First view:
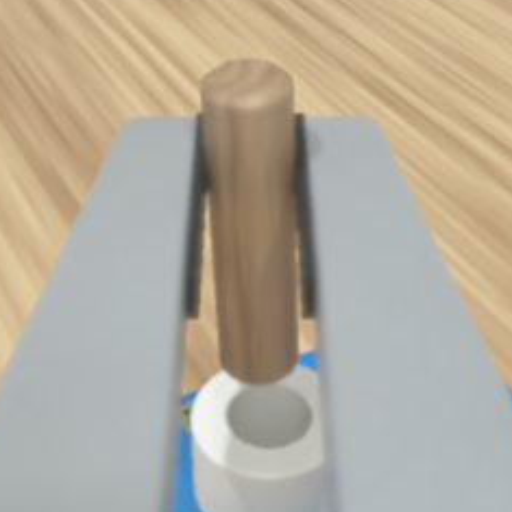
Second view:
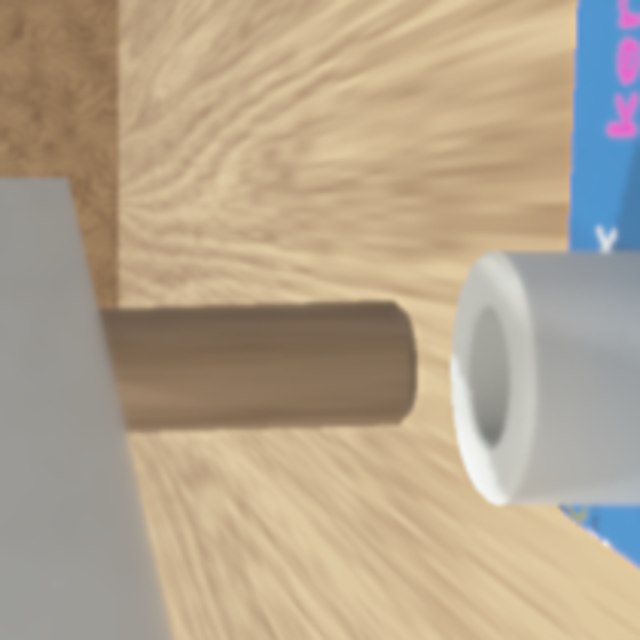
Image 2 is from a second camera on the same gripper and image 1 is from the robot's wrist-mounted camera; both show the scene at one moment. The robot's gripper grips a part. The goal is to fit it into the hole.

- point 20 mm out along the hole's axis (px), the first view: [270, 256]
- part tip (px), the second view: [405, 362]
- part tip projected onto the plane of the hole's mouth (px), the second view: [470, 362]
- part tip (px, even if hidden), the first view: [259, 360]
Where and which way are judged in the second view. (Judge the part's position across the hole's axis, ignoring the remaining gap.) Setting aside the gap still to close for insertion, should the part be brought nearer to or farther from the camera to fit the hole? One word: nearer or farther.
nearer
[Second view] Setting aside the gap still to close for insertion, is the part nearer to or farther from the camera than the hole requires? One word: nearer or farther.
farther
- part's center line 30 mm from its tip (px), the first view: [247, 103]
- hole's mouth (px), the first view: [268, 412]
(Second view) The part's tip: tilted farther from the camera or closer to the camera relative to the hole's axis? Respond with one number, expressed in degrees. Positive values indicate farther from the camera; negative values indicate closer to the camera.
-1
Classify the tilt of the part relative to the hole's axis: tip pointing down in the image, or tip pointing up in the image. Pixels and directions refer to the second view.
up
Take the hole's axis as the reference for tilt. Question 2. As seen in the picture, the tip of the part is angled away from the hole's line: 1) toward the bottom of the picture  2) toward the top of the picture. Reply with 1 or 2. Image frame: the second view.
2
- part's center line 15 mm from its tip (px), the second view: [164, 369]
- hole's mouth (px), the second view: [486, 376]
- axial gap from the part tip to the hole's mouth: 4.1 mm
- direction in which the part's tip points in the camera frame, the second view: [1.00, -0.03, -0.02]
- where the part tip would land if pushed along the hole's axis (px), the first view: [258, 390]
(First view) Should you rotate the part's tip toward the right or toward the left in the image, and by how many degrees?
Toward the left, 2°
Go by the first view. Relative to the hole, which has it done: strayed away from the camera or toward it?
away
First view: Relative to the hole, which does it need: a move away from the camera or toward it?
toward
